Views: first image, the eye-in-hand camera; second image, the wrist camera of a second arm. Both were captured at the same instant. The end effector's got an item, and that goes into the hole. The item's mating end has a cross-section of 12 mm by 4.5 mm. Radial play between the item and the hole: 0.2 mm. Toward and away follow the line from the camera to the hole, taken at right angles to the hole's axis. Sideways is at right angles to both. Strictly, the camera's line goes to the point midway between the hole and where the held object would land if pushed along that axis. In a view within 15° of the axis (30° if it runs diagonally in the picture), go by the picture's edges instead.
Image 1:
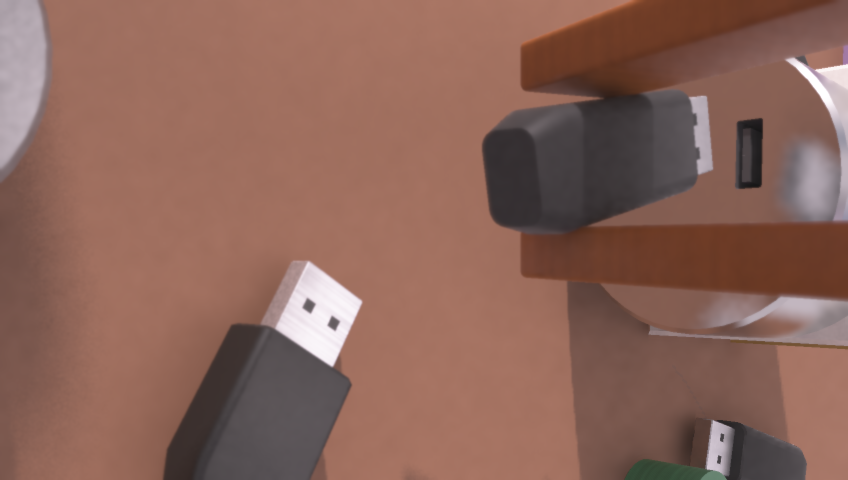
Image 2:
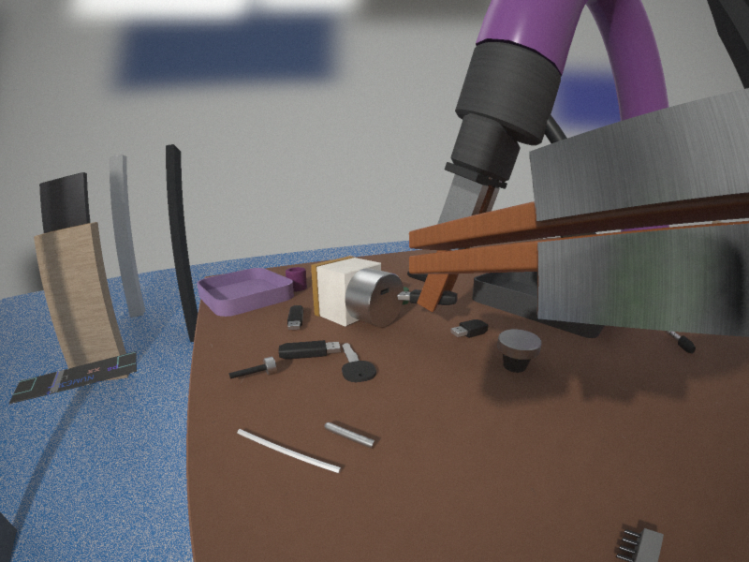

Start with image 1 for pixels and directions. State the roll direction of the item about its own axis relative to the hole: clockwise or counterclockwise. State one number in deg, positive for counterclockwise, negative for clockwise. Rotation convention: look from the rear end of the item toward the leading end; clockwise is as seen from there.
-1
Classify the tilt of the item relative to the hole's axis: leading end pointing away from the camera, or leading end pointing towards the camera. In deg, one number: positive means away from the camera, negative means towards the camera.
12
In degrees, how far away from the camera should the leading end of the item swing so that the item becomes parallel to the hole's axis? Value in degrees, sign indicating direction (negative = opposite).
-12
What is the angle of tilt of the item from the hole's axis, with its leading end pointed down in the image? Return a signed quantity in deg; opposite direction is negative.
-13
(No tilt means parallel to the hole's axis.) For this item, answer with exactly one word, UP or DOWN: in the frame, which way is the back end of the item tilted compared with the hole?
DOWN
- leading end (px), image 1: (697, 134)
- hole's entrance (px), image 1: (749, 153)
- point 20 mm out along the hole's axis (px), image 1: (691, 132)
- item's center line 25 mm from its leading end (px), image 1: (624, 151)
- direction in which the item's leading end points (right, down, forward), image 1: [0.64, -0.19, 0.75]
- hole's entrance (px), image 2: (384, 291)
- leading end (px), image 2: (399, 295)
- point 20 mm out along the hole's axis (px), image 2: (401, 295)
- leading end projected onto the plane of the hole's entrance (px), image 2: (384, 291)
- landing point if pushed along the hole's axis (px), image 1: (749, 153)
